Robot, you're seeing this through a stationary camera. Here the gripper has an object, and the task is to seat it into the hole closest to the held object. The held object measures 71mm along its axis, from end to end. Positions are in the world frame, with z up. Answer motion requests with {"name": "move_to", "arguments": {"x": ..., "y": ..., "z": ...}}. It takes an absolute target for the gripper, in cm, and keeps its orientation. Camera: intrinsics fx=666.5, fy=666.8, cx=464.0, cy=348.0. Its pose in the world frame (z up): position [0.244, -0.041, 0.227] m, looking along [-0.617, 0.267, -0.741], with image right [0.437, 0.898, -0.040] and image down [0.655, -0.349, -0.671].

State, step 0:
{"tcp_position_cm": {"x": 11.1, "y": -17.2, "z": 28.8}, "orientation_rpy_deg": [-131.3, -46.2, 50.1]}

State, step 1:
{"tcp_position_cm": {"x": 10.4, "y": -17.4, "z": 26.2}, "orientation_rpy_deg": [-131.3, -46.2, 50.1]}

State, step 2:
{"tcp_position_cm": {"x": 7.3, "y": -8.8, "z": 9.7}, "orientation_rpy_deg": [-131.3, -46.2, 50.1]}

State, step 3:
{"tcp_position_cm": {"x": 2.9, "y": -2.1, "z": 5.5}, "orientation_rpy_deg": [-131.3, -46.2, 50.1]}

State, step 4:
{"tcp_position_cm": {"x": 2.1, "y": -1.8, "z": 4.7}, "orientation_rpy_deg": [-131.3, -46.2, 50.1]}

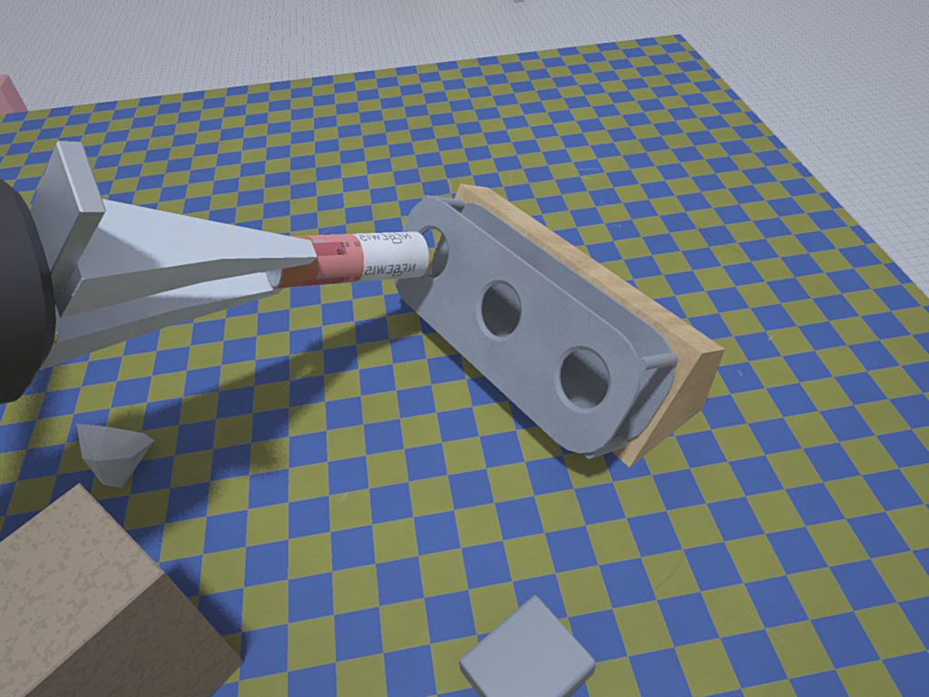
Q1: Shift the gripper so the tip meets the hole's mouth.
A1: {"name": "move_to", "arguments": {"x": 1.8, "y": -1.1, "z": 4.3}}
